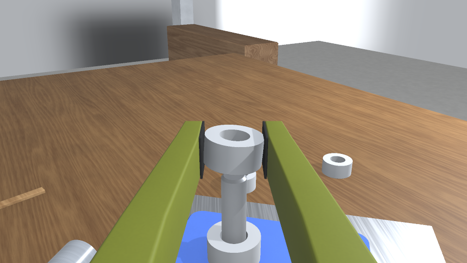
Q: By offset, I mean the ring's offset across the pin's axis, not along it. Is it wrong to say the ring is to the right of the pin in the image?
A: Yes
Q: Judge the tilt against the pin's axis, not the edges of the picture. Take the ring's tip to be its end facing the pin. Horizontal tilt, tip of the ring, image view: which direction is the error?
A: Left
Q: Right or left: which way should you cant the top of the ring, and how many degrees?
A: Left, 5 degrees
